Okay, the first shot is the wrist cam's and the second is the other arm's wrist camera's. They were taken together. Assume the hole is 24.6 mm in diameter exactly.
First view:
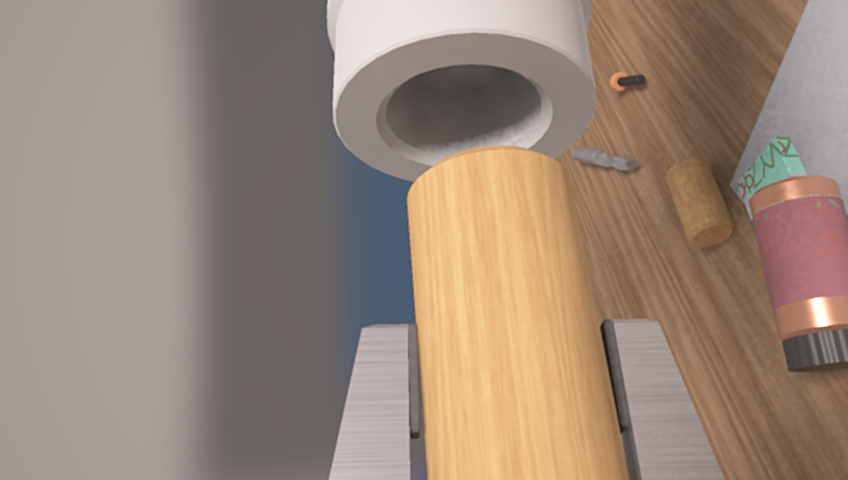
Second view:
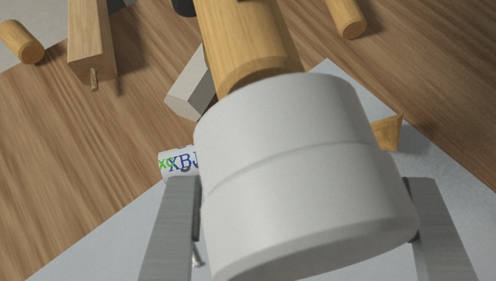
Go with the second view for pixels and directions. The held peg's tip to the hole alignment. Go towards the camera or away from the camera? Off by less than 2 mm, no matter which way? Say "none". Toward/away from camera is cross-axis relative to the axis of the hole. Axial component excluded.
towards
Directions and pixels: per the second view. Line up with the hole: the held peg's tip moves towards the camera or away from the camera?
towards
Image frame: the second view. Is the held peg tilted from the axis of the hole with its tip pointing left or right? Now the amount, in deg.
1 degree right
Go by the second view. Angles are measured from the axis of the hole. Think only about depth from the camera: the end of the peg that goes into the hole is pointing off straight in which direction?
Toward the camera
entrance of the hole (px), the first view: (463, 121)
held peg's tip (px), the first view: (487, 183)
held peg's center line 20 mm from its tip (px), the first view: (503, 308)
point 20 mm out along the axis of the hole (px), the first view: (470, 236)
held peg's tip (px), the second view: (263, 93)
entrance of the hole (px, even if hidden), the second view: (275, 124)
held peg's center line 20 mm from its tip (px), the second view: (246, 39)
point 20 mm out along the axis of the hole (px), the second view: (256, 60)
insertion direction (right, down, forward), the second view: [0.23, 0.87, -0.45]
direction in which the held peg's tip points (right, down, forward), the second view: [0.24, 0.84, -0.49]
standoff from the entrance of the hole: 11.2 mm
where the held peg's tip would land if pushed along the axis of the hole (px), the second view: (274, 130)
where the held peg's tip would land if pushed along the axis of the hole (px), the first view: (482, 121)
